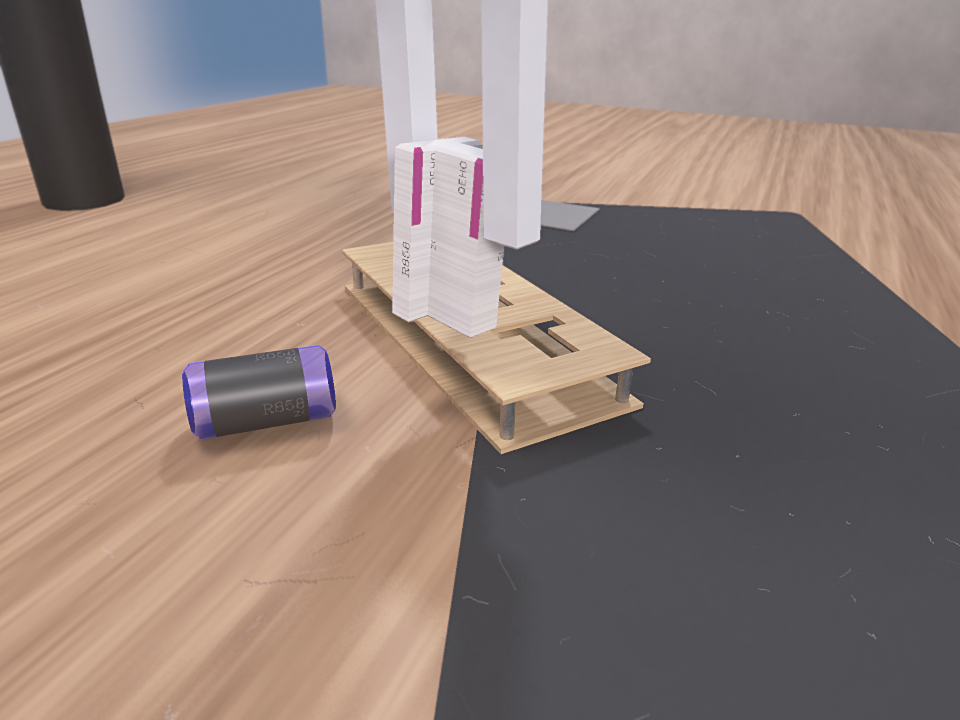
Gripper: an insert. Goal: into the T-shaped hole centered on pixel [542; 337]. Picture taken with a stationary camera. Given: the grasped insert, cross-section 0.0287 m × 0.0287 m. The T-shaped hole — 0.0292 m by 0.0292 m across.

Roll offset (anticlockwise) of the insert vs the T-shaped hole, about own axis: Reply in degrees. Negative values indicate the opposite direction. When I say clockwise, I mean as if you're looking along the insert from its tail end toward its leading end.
+17
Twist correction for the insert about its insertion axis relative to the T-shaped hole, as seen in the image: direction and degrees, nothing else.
clockwise 17°
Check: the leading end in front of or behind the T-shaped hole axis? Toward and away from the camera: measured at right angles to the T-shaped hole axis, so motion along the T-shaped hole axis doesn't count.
In front
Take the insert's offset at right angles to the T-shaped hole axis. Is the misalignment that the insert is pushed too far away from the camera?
No
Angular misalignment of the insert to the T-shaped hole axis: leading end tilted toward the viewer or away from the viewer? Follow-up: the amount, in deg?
0 deg
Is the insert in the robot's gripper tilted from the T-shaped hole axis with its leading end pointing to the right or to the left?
Left
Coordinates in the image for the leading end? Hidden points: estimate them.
(452, 319)
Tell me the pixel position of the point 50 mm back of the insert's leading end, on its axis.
(462, 169)
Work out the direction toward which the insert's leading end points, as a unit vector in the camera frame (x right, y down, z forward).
[-0.08, 0.87, 0.48]
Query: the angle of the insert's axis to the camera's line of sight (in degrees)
65 deg
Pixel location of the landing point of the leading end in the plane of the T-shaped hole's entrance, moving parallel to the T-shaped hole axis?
(452, 357)
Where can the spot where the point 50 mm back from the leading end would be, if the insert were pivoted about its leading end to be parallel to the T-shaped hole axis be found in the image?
(452, 169)
